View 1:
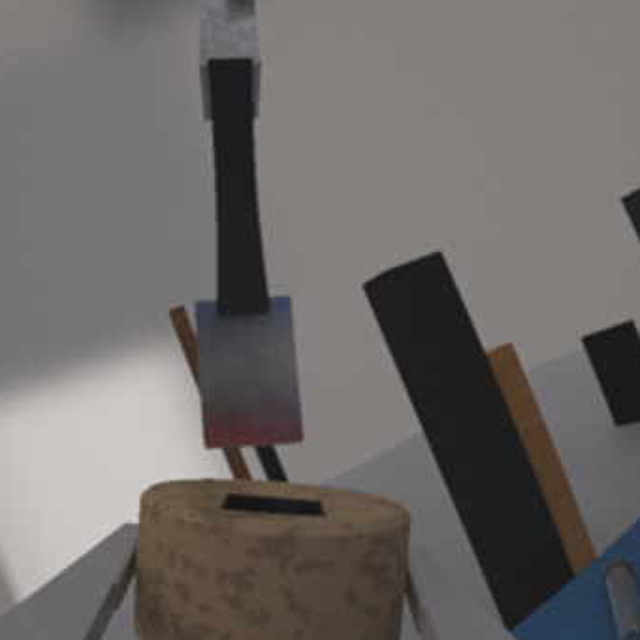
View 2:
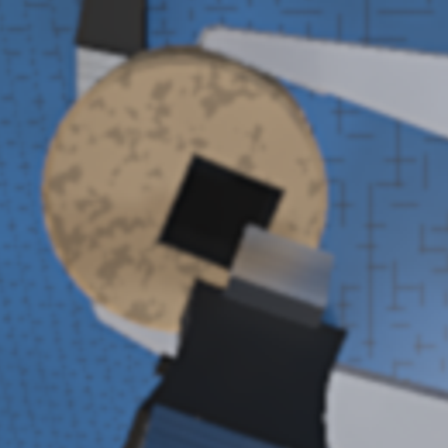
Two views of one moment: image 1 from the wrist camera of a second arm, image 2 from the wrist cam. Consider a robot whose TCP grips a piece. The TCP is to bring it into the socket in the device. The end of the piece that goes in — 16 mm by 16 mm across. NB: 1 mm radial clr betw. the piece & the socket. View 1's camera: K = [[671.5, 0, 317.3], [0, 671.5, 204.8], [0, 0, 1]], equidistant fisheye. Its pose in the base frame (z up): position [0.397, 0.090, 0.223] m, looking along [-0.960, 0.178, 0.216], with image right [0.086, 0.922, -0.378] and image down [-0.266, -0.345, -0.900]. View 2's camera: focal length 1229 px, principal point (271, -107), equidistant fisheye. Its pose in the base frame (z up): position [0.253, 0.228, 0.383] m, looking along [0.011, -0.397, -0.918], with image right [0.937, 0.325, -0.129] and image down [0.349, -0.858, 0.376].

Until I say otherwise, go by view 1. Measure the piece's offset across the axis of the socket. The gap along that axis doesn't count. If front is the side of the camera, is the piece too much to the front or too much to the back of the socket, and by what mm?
Too much to the front, 12.5 mm.

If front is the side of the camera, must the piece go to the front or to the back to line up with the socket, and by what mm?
To the back, 12.5 mm.

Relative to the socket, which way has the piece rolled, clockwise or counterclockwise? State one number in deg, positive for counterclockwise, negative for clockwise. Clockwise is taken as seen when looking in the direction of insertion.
3.3

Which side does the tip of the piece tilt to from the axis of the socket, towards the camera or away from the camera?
towards

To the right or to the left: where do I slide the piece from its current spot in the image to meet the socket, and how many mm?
To the right, 4.3 mm

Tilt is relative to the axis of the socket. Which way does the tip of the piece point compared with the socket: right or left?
Right
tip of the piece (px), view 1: (253, 446)
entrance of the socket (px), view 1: (273, 504)
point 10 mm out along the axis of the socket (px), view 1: (277, 453)
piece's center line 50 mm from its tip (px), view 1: (234, 174)
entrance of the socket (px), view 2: (220, 216)
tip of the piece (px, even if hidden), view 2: (276, 277)
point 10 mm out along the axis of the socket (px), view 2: (220, 228)
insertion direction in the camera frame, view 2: [-0.03, 0.04, 1.00]
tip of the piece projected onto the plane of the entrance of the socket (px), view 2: (274, 260)
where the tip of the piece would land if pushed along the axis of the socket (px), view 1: (248, 515)

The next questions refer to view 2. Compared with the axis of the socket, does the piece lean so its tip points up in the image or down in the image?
up

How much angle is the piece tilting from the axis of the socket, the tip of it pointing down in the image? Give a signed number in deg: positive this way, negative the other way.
-6.8

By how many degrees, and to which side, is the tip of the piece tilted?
7.5° to the right
